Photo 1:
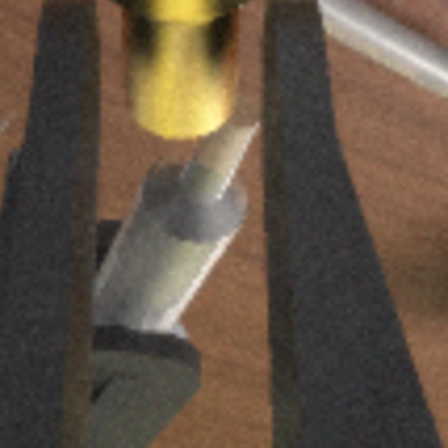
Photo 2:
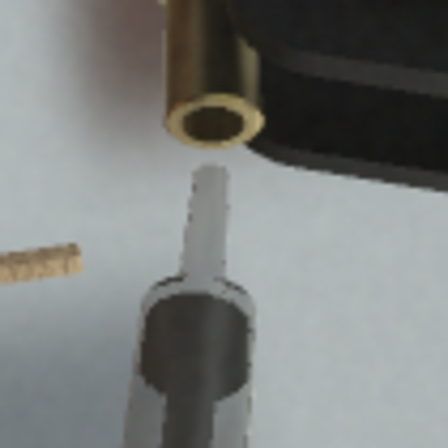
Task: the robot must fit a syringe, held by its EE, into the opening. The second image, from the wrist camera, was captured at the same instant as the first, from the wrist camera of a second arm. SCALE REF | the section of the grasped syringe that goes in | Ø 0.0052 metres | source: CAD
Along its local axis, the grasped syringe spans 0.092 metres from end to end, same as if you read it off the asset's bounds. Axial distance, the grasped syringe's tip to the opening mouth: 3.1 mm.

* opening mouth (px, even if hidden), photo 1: (180, 95)
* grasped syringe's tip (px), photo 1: (241, 112)
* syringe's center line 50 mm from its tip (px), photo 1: (143, 286)
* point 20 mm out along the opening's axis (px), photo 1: (180, 194)
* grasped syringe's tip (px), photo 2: (211, 175)
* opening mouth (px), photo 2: (213, 124)
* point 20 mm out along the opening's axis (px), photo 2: (214, 281)
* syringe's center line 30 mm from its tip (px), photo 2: (192, 385)
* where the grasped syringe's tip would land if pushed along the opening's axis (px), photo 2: (211, 153)
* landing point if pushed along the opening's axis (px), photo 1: (242, 95)
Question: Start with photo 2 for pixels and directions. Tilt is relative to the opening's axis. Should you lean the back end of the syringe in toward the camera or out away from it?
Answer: away
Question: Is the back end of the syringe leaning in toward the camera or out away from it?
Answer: toward
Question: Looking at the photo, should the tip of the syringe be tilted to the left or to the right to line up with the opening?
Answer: To the left.
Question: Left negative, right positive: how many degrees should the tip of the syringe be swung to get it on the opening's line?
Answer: -4°
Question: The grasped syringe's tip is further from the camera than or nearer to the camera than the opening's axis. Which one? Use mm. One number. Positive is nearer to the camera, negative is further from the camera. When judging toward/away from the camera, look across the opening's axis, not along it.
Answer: -6.2
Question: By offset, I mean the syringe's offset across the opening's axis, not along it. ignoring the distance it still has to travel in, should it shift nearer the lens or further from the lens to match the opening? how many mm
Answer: nearer the lens, 6.2 mm
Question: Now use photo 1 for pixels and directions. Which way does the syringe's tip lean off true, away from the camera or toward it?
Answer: Toward
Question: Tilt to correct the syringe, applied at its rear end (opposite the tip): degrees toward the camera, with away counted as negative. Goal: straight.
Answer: 4°
